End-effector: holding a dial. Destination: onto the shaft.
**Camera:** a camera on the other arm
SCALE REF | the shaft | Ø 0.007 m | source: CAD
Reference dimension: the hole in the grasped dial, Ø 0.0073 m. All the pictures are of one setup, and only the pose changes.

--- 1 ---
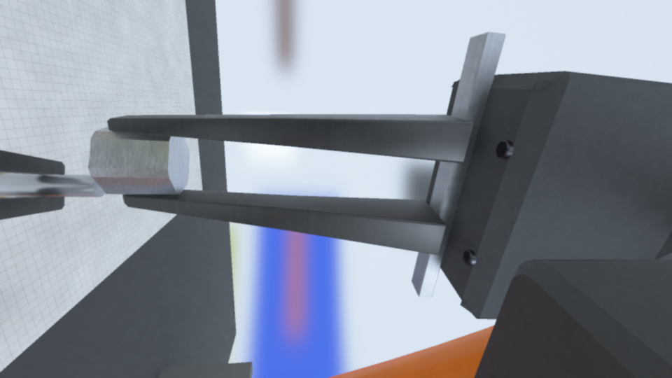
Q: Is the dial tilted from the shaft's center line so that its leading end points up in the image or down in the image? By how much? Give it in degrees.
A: 0°
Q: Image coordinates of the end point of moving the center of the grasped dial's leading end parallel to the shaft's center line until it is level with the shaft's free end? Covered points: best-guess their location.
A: [99, 159]

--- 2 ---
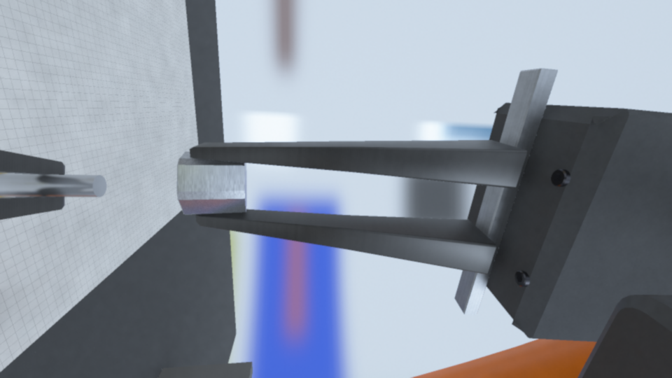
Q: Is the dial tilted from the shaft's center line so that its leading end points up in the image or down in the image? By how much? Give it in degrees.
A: 1° down
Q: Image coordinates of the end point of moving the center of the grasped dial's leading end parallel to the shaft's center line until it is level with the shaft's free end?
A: [106, 181]

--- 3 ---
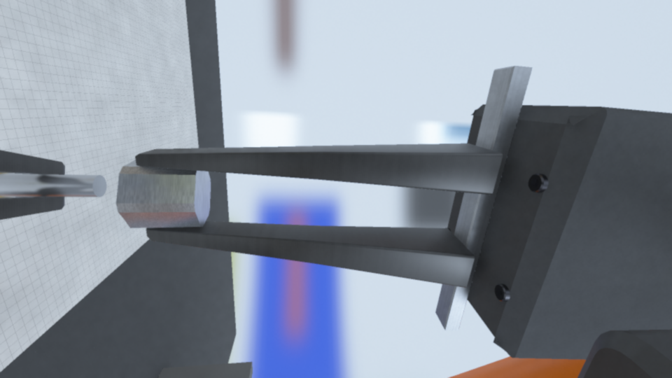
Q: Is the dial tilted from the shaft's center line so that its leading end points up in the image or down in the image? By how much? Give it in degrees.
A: 0°
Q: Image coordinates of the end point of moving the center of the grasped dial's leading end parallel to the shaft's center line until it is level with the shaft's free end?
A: [95, 193]
